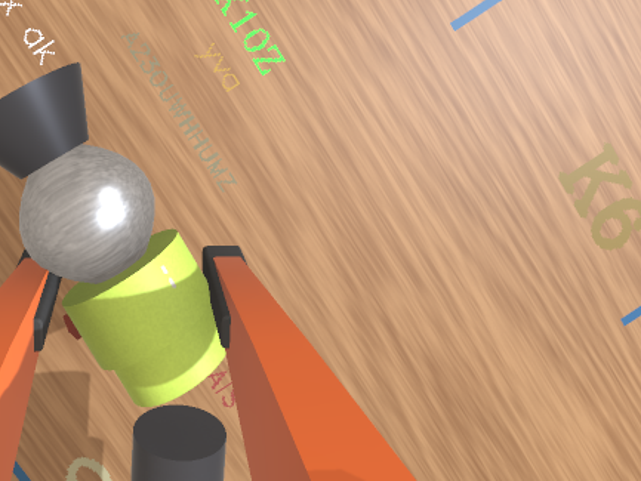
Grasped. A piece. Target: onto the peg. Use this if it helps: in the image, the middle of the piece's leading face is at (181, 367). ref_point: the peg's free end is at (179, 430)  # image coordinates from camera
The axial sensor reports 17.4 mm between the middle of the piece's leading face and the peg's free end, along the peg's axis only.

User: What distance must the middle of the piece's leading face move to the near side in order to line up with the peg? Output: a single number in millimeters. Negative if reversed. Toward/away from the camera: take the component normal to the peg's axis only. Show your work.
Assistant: Leading end at (181, 367), peg at (179, 430)
Gap along the axis ≈ 17.4 mm
Pushed straight on, it lands at (178, 431)
Its miss has a component of 0.9 px to the near side
Scale that way ≈ 2.31 px/mm
Offset = 0.9 / 2.31 = 0.4 mm
Answer: -0.4

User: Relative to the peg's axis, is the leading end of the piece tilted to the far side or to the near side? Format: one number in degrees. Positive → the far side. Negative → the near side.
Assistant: -1

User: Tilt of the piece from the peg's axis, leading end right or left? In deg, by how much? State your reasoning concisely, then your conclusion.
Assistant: Leading end at (181, 367)
50 mm back along its center line: (80, 200)
If it were straight, that would be at (192, 174)
The difference has a component of 110.9 px left
At about 4.0 px/mm, that's 110.9 / 4.0 = 27.7 mm
Its tail end leans asin(27.7 / 50) = 34° that way, so its leading end points right
Answer: 34° right

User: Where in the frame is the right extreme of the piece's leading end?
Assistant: (230, 339)

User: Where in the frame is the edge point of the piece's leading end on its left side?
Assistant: (133, 394)

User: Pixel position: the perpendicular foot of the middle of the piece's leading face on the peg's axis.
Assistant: (183, 366)

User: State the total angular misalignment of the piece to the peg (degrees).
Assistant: 34
